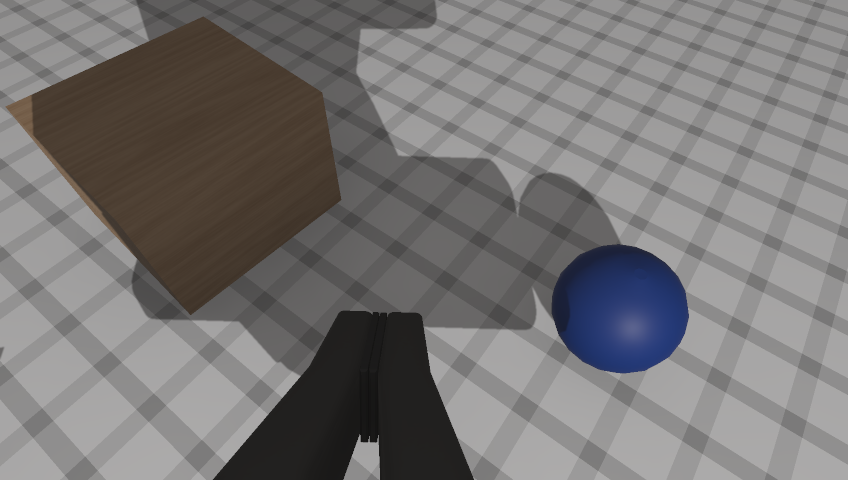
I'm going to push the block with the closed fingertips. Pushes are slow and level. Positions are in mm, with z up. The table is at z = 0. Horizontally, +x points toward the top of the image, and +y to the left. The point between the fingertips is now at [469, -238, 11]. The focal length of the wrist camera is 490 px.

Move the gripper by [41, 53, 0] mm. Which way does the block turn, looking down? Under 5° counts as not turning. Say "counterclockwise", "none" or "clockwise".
clockwise
